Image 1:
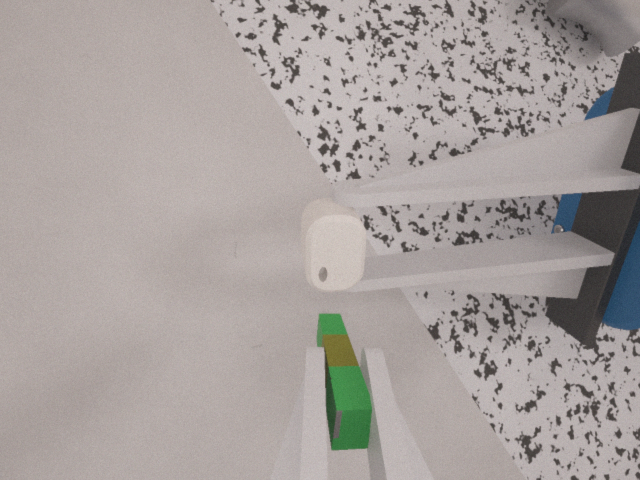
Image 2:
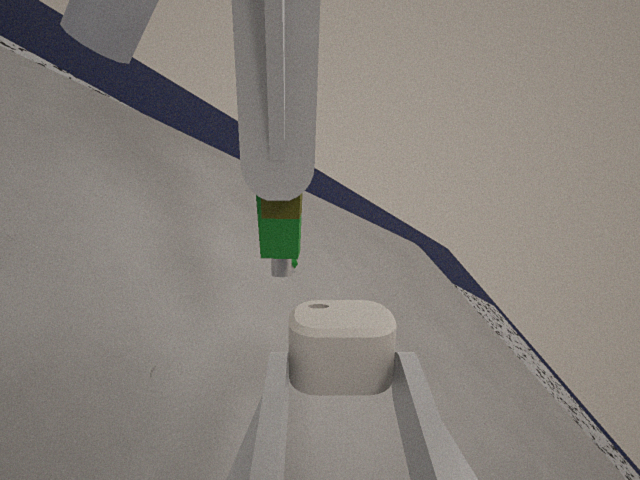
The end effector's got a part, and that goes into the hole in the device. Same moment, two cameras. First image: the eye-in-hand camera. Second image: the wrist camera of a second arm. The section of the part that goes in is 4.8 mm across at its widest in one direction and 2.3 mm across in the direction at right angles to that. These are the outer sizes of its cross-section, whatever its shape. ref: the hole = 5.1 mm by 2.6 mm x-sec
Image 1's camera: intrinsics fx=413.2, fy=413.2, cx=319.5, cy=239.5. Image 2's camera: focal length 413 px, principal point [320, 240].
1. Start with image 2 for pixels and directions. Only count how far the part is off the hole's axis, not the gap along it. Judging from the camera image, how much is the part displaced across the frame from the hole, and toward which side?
9 mm toward the left

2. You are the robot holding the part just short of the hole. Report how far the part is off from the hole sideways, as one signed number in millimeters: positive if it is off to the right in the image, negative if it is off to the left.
-9 mm
